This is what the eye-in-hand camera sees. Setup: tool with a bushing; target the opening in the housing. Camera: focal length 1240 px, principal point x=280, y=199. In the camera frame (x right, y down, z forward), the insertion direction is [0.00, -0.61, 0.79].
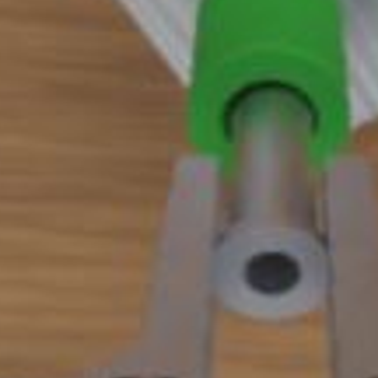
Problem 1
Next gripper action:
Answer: It's lined up and straight, so push it straight in.

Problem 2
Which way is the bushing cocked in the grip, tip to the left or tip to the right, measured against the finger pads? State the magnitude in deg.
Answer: 0.0 degrees
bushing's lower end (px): x=272, y=121
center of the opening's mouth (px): x=268, y=122
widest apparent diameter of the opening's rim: 95 px
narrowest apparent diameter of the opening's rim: 78 px
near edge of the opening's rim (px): x=269, y=81
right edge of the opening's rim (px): x=316, y=122
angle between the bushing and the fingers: 0.0 degrees
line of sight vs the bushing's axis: 33.9 degrees
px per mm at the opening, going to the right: 7.4
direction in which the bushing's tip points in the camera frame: [0.00, -0.61, 0.79]

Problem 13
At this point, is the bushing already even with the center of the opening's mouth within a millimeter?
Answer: yes
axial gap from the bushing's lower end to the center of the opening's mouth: 0.2 mm
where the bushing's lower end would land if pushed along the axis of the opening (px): x=272, y=121
